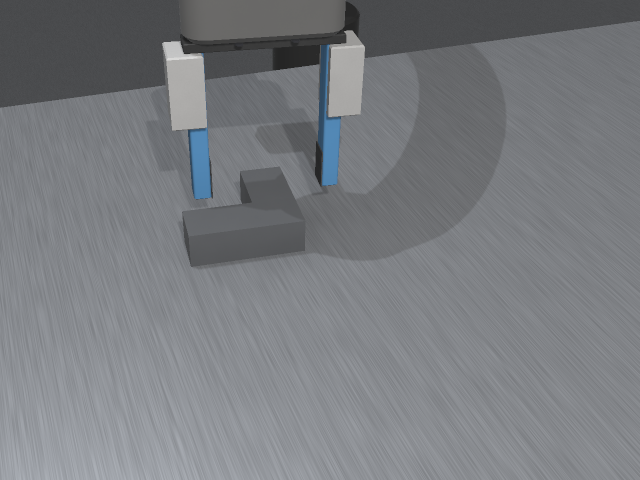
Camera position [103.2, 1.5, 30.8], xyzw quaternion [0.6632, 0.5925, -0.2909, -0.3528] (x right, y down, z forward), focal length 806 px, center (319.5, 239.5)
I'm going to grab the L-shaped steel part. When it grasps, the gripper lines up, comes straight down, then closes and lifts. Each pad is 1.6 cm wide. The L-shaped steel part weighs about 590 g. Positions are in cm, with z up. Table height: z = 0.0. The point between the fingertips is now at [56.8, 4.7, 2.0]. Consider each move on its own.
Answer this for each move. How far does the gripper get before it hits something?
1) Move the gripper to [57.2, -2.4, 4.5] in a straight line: All the way
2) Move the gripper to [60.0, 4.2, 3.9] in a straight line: All the way
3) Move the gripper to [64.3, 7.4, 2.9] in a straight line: About 1.8 cm
